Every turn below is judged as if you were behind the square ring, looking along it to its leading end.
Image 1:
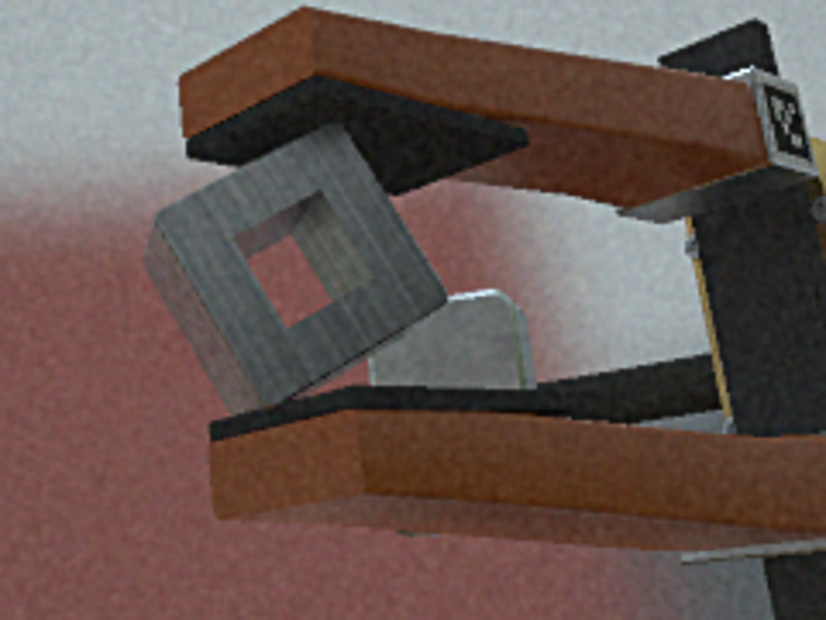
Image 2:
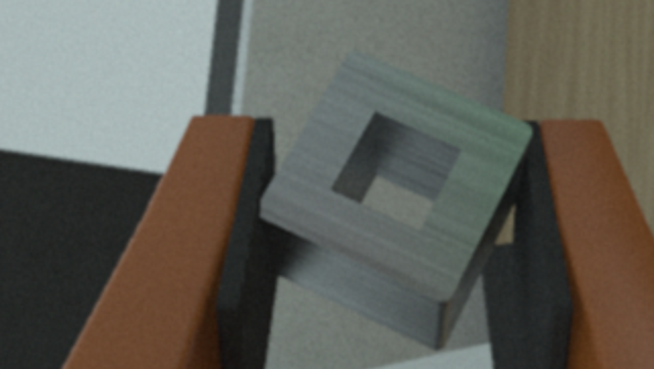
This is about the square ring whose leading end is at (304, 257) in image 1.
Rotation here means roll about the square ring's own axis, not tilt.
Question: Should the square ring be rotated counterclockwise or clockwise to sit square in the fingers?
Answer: counterclockwise
